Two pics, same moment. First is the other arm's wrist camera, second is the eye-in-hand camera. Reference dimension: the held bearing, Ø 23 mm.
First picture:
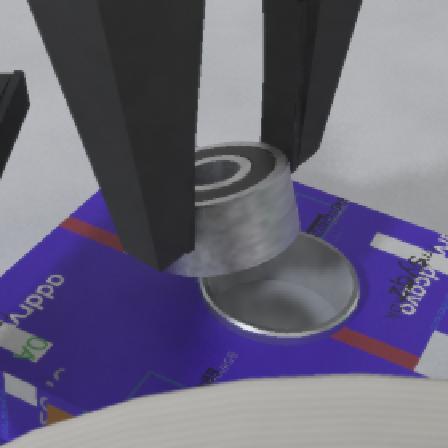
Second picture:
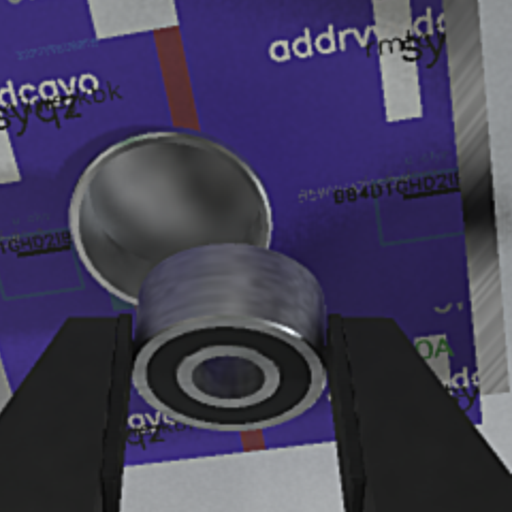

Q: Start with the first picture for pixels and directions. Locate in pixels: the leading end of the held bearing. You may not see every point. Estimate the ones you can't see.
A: (225, 237)
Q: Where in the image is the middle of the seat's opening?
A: (280, 276)
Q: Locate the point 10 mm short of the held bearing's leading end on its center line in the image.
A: (212, 177)
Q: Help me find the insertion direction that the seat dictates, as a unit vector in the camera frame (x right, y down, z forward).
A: [-0.10, 0.86, 0.50]
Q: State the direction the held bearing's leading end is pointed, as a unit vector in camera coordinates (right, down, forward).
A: [0.17, 0.93, 0.32]
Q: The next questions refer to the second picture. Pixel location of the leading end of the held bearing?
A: (230, 306)
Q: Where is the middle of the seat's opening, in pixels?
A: (169, 227)
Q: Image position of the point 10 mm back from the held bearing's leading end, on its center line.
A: (228, 371)
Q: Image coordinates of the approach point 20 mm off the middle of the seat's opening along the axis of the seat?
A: (158, 309)
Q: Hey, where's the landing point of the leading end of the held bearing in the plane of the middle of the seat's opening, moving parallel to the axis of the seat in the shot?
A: (232, 266)
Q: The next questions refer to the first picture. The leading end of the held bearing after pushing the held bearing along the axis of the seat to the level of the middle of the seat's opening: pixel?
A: (221, 286)
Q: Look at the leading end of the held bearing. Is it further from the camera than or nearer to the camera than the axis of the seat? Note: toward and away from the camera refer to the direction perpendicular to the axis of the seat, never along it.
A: Nearer
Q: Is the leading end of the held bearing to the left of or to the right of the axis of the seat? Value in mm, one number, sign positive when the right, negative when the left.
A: -9.1
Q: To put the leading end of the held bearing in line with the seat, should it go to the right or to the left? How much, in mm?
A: Right, 9.1 mm
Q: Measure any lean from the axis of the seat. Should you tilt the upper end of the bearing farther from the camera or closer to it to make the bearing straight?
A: closer
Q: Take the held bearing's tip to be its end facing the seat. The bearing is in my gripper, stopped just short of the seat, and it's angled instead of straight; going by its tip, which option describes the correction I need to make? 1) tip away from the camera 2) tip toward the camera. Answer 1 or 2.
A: 1
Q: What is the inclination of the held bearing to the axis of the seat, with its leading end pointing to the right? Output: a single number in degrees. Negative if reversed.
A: 16.2
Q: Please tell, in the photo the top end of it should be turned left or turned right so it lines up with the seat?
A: right
